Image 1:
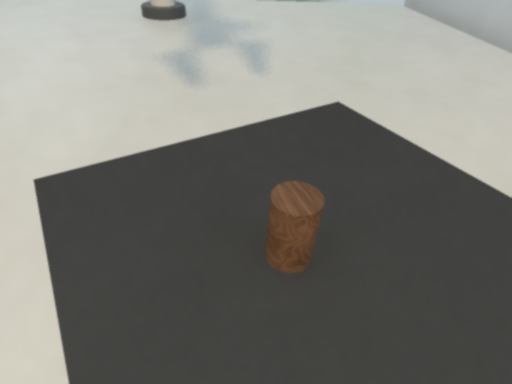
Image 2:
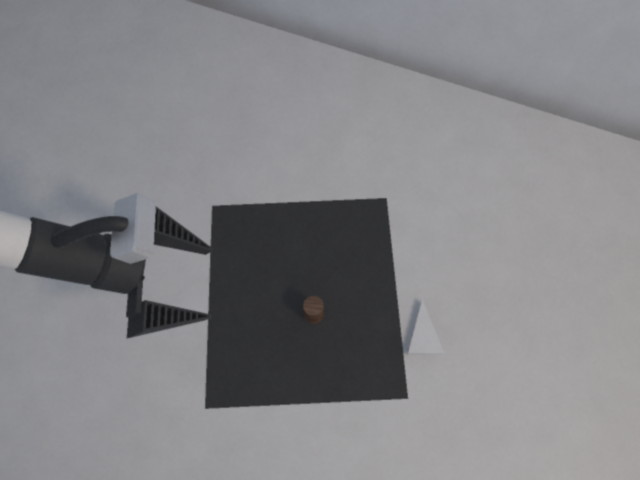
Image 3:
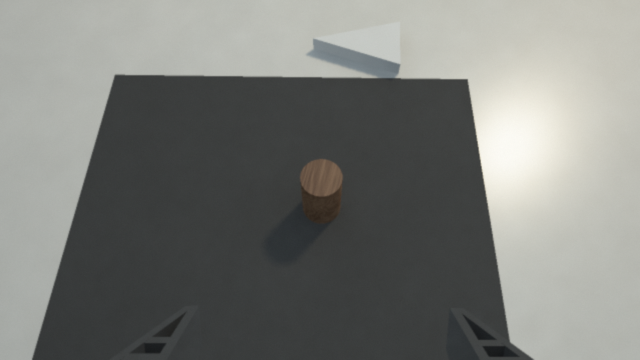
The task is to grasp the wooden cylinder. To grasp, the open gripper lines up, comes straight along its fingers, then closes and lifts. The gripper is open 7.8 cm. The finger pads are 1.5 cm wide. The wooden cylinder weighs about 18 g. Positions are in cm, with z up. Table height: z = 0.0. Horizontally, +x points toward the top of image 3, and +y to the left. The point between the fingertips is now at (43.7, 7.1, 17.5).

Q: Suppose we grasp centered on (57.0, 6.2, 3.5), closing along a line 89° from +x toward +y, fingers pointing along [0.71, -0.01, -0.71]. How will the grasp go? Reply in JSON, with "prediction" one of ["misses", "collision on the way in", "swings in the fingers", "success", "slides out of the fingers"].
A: {"prediction": "success"}
